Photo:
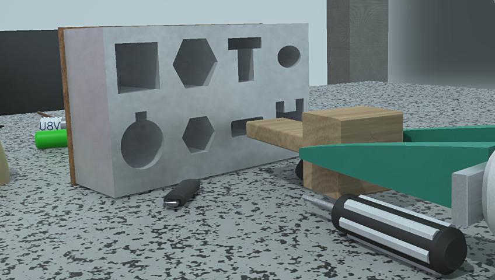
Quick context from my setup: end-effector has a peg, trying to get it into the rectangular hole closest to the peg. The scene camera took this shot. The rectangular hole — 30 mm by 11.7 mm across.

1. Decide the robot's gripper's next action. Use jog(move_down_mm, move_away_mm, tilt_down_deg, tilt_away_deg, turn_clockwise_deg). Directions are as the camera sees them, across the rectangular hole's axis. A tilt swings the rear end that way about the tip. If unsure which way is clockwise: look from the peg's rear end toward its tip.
jog(1.4, 0.3, -3, 14, 0)

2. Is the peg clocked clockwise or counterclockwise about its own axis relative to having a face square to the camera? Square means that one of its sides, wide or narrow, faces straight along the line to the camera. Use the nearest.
counterclockwise

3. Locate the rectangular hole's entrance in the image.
(247, 126)

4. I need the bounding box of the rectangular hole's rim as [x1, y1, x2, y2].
[230, 116, 263, 138]

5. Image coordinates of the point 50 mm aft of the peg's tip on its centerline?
(306, 137)

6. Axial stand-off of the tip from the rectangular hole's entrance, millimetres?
18.3 mm

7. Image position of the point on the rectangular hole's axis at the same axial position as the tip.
(265, 129)

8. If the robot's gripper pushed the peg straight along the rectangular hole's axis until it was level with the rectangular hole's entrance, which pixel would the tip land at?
(247, 124)
